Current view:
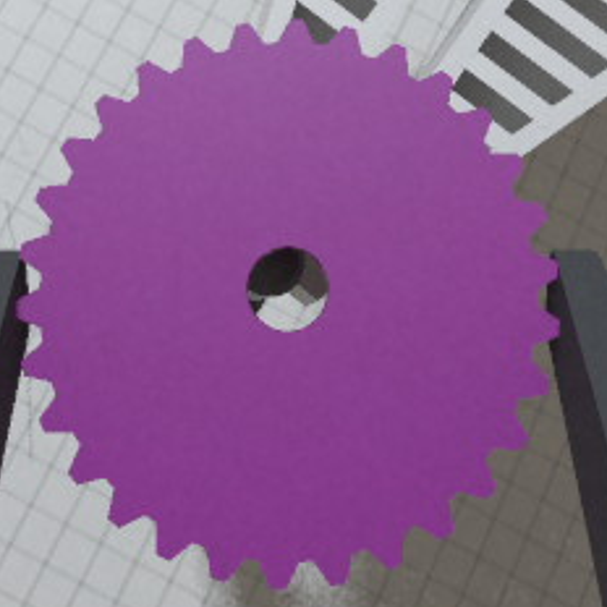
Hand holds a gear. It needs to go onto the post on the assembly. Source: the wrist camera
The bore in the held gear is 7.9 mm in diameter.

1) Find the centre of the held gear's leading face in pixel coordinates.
(287,289)

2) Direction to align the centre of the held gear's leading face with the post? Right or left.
Left

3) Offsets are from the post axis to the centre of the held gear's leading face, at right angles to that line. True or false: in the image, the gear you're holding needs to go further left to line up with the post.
True

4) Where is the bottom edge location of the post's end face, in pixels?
(271,288)

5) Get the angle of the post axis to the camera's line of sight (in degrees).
7

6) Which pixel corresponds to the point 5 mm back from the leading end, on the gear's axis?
(287,289)

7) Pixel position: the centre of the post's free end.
(271,259)

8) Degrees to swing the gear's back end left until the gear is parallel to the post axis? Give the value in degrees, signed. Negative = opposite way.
-7

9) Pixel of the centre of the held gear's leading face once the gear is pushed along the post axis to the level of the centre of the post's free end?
(279,290)

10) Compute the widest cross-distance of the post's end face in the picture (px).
57

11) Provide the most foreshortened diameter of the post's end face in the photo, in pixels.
54
